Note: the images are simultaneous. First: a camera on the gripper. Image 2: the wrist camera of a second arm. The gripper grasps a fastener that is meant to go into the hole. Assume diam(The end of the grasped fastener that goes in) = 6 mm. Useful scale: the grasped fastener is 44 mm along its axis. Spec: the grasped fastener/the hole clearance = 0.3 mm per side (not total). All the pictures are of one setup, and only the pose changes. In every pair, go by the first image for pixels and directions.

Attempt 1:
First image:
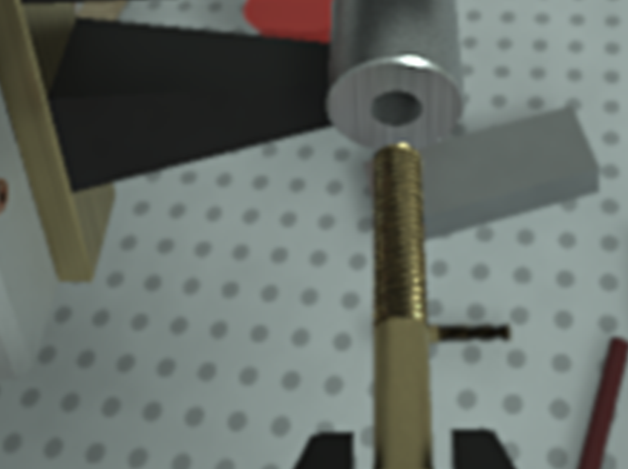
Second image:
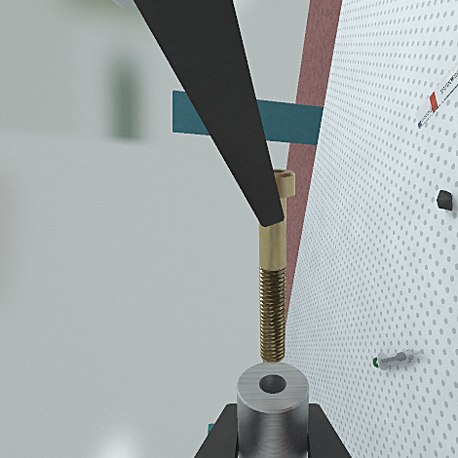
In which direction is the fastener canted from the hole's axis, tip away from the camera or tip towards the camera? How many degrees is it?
0°

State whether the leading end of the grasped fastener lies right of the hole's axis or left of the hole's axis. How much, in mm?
0.0 mm

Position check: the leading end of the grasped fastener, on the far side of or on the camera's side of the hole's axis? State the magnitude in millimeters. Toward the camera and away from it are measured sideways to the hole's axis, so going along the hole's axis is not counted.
0.0 mm

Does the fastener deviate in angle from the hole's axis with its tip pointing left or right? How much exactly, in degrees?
0°

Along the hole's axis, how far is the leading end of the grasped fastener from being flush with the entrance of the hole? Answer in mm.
7.9 mm

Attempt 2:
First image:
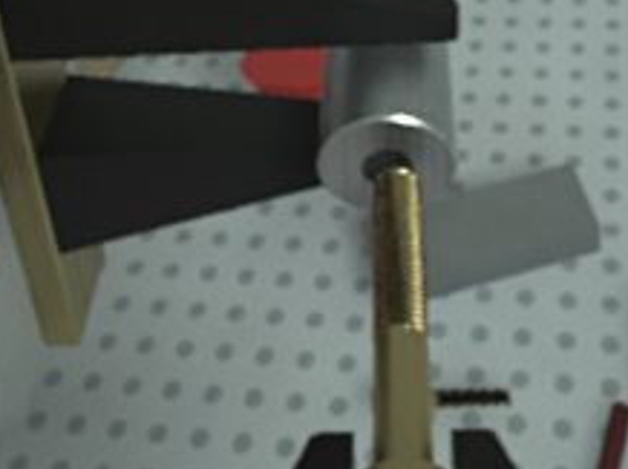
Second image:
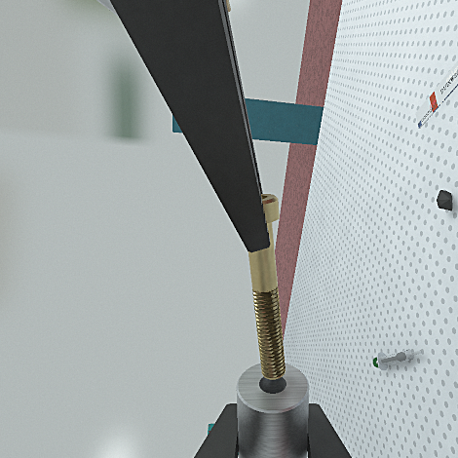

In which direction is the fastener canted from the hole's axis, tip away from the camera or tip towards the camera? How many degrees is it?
Away, 5°

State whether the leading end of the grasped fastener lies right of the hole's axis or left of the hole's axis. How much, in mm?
Right, 1.2 mm

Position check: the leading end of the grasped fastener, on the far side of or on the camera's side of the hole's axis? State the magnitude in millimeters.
Far side, 0.3 mm

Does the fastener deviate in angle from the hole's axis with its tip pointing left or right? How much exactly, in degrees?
0°

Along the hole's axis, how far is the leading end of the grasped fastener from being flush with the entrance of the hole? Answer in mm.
2.5 mm

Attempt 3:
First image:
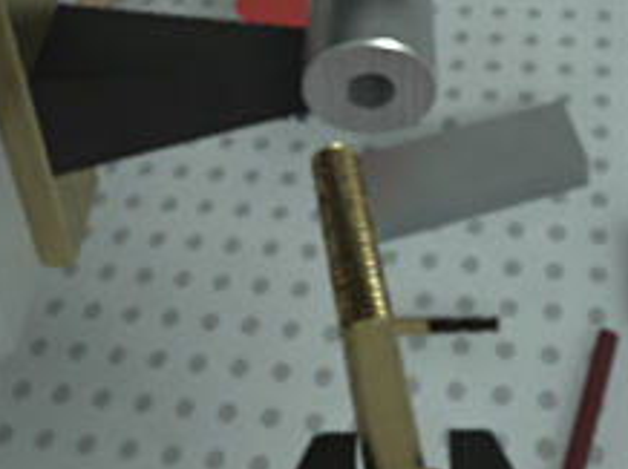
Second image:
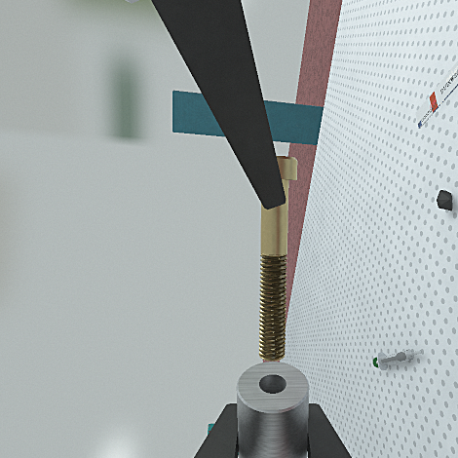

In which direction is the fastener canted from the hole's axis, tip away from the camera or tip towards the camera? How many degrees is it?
Towards, 1°

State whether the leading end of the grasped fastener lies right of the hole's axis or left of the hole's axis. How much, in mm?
Left, 4.3 mm

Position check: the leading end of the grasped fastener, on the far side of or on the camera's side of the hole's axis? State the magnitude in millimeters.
Camera's side, 0.1 mm

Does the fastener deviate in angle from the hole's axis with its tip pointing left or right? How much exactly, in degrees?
Left, 11°

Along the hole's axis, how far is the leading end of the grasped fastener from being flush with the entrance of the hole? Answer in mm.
11.1 mm
